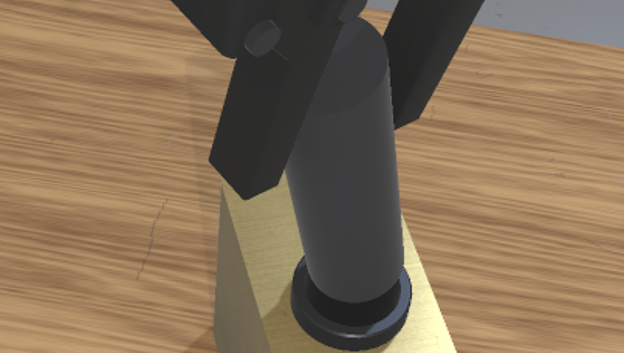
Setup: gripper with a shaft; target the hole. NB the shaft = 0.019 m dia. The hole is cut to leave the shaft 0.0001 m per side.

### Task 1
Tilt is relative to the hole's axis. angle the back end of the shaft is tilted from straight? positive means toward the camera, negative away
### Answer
+11°

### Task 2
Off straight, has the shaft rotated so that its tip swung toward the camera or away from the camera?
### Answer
Away from the camera

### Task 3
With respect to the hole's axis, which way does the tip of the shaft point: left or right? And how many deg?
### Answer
Right, 9°

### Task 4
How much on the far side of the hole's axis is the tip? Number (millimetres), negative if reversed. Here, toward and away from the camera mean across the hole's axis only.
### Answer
2

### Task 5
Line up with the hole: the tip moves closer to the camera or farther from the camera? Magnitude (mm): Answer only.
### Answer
Closer, 2 mm
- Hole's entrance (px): [352, 285]
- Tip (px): [355, 258]
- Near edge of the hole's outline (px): [344, 325]
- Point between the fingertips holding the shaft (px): [318, 137]
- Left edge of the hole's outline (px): [304, 276]
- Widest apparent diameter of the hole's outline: 98 px
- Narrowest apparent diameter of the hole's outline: 79 px
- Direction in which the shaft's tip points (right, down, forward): [0.10, 0.47, 0.88]
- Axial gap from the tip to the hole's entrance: 7 mm
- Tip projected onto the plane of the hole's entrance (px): [351, 277]
